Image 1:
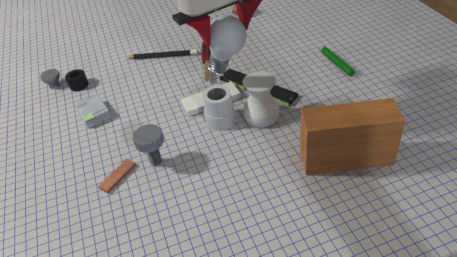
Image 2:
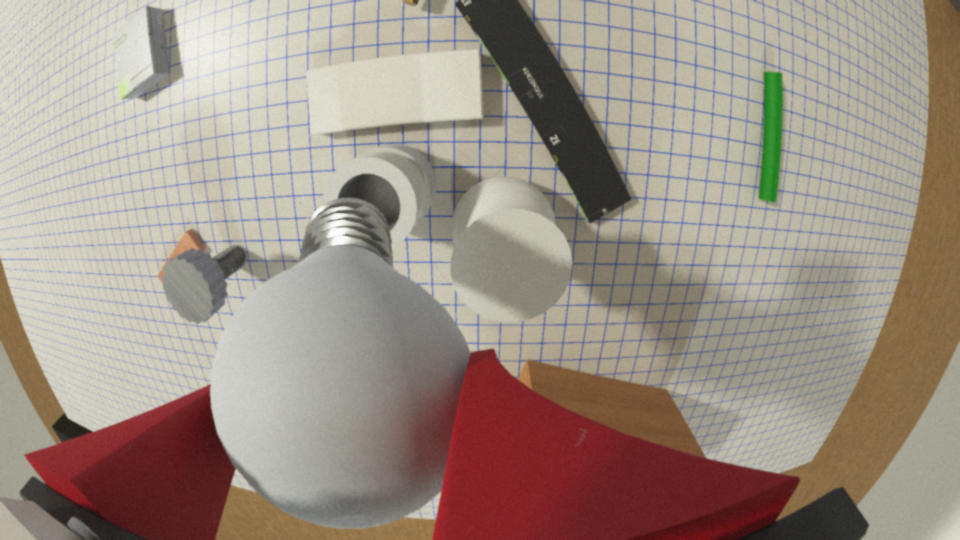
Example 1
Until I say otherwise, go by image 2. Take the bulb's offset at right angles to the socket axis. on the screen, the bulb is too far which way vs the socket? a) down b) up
b
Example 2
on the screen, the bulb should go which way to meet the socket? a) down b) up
a
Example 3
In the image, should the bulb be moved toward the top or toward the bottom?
Bottom
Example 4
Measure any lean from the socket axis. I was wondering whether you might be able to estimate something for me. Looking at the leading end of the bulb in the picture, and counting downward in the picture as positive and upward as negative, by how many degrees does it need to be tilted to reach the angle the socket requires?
+15°
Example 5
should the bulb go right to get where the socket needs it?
no
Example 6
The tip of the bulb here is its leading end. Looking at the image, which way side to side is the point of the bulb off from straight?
Left
